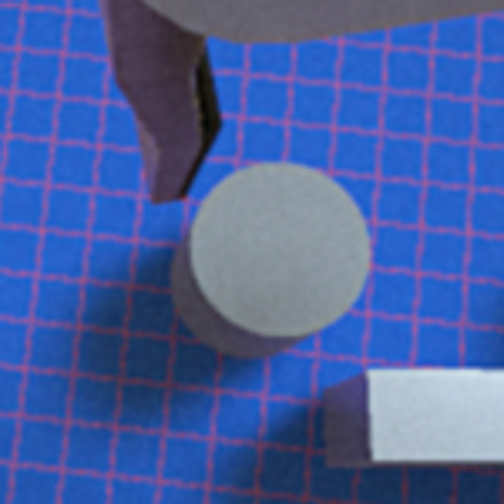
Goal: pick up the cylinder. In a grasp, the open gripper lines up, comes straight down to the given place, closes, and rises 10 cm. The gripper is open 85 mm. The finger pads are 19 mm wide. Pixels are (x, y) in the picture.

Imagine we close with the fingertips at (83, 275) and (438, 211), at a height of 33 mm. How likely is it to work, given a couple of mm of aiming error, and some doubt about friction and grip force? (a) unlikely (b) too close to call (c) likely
b
